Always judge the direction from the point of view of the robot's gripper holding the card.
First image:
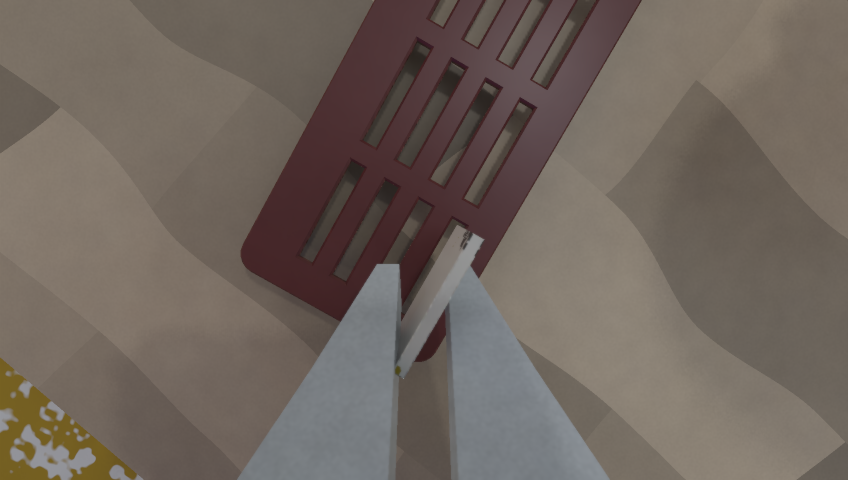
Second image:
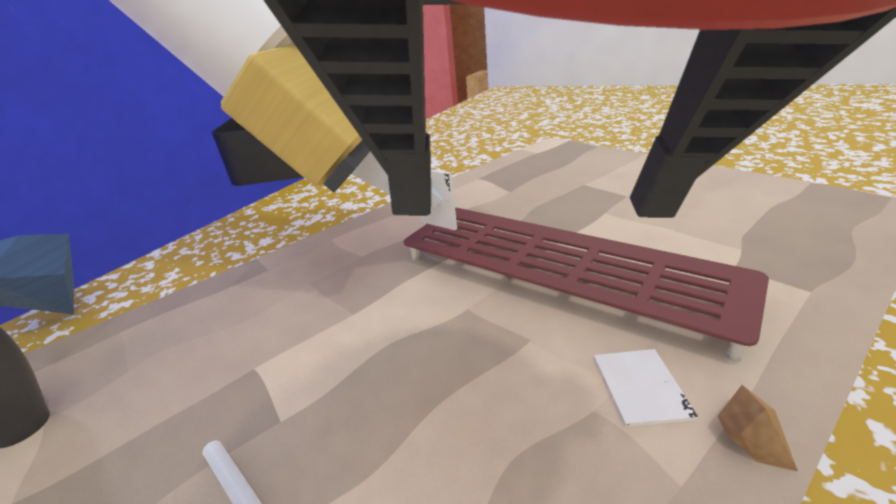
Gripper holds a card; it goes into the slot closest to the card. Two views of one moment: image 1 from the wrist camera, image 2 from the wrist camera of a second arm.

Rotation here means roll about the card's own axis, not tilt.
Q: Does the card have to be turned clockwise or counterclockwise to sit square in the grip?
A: Counterclockwise
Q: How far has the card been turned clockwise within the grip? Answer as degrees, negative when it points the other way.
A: 30
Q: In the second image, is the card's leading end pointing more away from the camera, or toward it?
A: Away
